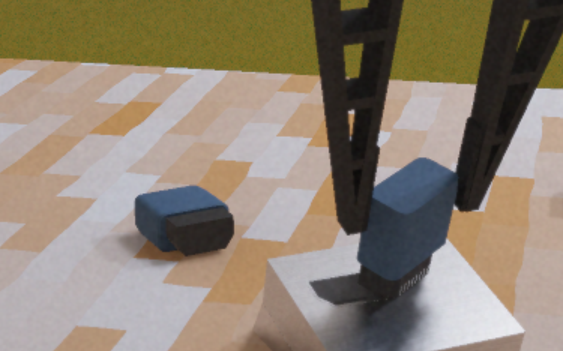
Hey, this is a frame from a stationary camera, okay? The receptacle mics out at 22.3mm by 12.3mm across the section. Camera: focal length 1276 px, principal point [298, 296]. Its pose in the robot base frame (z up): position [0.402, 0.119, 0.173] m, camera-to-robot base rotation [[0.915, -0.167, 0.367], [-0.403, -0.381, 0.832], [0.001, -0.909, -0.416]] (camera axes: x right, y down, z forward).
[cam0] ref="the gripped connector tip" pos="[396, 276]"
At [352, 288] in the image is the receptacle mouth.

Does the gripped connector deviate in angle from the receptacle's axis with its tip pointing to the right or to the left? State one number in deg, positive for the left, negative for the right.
0
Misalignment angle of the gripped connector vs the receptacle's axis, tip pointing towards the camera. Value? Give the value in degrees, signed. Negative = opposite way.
-3
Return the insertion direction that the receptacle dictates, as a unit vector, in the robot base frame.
[0.00, 0.25, -0.97]
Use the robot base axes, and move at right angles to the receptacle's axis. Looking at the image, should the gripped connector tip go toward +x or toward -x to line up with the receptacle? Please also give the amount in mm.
15 mm -x
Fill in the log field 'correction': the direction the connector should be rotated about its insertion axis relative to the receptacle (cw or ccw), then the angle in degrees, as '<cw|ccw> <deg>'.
cw 27
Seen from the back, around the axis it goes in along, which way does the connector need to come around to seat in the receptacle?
Clockwise
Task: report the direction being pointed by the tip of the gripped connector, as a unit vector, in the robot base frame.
[0.02, 0.30, -0.95]
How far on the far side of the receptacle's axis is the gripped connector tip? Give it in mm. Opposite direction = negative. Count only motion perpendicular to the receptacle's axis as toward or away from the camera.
8
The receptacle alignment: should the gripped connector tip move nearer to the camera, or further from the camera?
Nearer
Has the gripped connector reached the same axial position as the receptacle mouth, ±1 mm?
Yes
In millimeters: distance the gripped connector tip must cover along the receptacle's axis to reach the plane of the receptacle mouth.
1 mm
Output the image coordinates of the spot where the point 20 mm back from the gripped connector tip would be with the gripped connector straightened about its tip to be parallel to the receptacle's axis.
[406, 219]
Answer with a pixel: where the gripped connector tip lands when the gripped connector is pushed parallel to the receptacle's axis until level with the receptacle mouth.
[396, 278]
